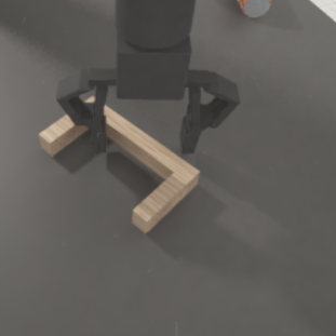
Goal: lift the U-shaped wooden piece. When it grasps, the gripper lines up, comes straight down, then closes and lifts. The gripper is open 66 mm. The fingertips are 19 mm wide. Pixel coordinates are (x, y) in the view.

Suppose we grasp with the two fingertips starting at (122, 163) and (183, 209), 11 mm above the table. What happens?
It's held firmly, and lifts cleanly.
